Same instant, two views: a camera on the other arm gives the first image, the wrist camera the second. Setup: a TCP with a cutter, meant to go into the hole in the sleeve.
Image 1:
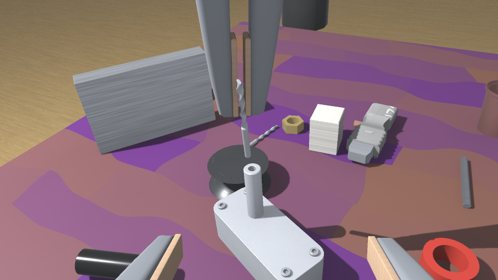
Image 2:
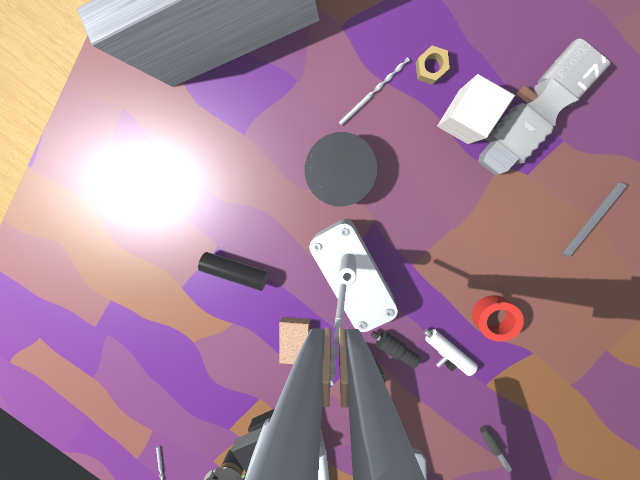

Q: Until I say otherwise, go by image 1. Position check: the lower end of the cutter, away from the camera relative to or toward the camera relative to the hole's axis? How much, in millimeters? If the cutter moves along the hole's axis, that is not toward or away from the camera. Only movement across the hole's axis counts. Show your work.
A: Image 1: leading end at (248, 155), hole at (252, 168)
Image 2: leading end at (343, 285), hole at (347, 276)
Let g be the gap along the axis, d the offset away from image 1's camera, and s the offset to the right in image 1
s ≈ -1.6 mm
In image 1 it looks 6.5 mm out along the axis: 0.77 g + 0.64 d = 6.5
In image 2 it looks 4.4 mm out along the axis: 0.3 g - 0.95 d = 4.4
Solving: g = 9.7 mm, d = -1.6 mm
Final answer: 1.6 mm toward

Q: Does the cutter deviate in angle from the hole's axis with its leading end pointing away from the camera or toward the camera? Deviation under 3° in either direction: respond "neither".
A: Away

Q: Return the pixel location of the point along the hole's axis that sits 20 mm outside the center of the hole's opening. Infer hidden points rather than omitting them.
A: (249, 137)

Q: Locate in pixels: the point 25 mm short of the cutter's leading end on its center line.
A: (244, 125)

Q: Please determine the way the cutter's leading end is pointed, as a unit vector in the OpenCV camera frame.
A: [0.06, 0.58, 0.81]

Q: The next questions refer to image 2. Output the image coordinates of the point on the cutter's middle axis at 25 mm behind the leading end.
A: (338, 323)

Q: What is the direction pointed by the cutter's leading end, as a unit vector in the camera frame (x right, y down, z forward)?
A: [0.15, -0.51, 0.85]

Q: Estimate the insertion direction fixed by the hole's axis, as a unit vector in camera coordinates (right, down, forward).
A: [0.12, -0.20, 0.97]

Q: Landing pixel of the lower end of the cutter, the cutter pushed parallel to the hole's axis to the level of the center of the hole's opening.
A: (343, 279)

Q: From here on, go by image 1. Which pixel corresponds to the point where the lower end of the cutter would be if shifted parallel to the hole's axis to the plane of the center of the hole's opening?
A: (249, 170)

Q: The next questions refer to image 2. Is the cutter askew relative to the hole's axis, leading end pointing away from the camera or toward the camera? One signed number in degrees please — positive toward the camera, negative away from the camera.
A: 19

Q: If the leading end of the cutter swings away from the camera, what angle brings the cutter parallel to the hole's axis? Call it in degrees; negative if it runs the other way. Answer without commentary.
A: 19
